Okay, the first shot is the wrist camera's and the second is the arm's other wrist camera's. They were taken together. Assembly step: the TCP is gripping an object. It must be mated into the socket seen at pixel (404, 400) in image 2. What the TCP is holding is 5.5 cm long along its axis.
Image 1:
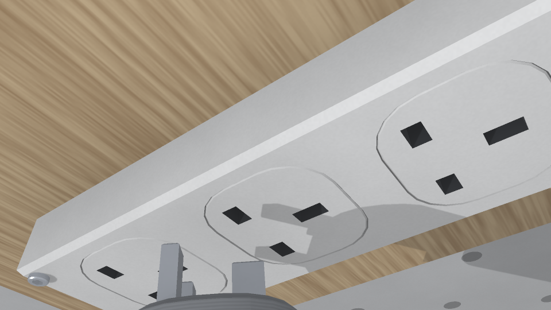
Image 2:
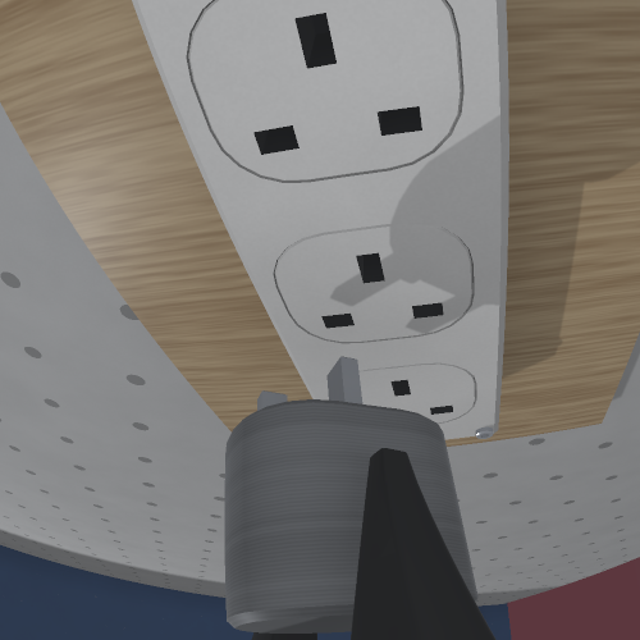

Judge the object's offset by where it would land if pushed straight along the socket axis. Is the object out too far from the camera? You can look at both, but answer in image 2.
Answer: No

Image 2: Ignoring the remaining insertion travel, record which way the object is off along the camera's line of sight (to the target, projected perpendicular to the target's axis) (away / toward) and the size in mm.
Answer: Toward, 36.8 mm

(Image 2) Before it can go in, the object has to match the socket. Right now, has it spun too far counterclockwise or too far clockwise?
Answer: clockwise

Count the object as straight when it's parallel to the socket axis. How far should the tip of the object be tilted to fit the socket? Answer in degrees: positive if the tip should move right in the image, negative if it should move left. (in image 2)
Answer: +6°

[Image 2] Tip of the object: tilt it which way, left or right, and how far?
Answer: 6° to the right

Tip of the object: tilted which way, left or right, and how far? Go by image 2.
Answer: 6° to the left

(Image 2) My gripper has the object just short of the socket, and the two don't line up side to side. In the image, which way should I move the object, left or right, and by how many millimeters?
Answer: Right, 19.7 mm

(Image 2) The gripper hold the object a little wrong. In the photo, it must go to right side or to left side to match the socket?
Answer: Right side
